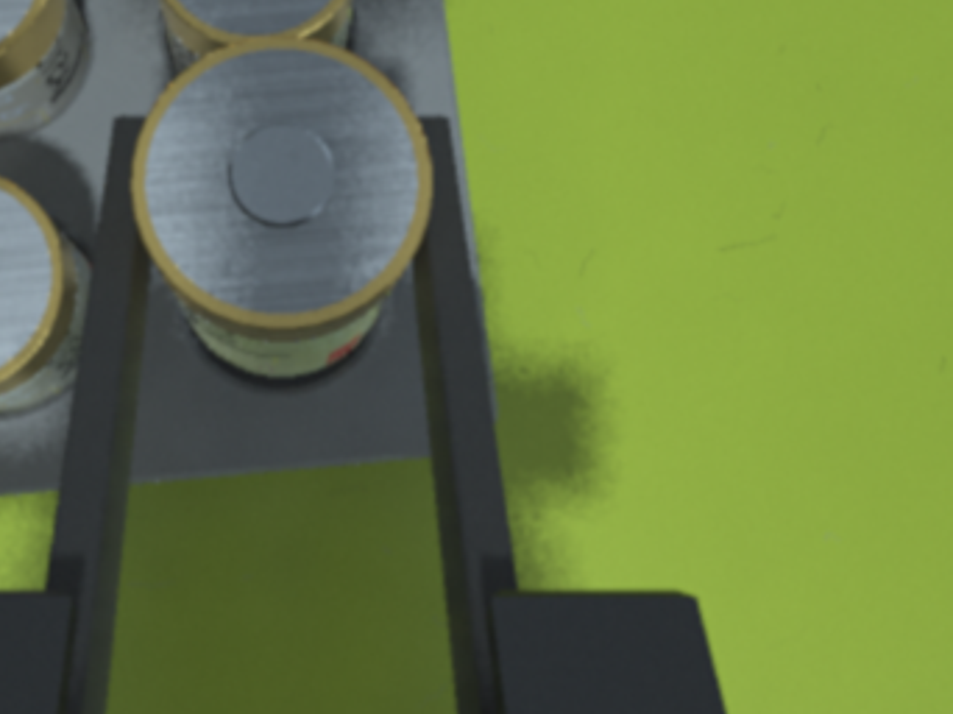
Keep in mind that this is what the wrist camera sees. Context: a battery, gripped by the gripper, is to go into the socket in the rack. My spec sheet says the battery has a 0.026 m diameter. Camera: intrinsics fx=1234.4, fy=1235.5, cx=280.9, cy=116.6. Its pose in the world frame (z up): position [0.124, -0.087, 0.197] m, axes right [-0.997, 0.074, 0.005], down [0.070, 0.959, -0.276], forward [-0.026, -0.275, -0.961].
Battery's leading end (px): (281, 269)
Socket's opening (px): (280, 286)
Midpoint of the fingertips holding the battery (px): (281, 154)
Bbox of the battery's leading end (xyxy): [177, 168, 385, 375]
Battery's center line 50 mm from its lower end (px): (281, 177)

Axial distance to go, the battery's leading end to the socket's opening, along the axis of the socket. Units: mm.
Hard to tell when looking along the axis: about 5 to 23 mm. A side view would settle it.
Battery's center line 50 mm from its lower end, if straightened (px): (284, 177)
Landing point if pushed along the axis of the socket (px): (280, 286)
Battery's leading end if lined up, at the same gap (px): (280, 269)

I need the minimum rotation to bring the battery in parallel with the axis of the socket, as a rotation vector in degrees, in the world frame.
[0, 0, 0]

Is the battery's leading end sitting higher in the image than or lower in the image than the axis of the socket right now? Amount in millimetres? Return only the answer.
0 mm

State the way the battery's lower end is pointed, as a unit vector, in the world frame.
[-0.01, 0.00, -1.00]
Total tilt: 0.3°
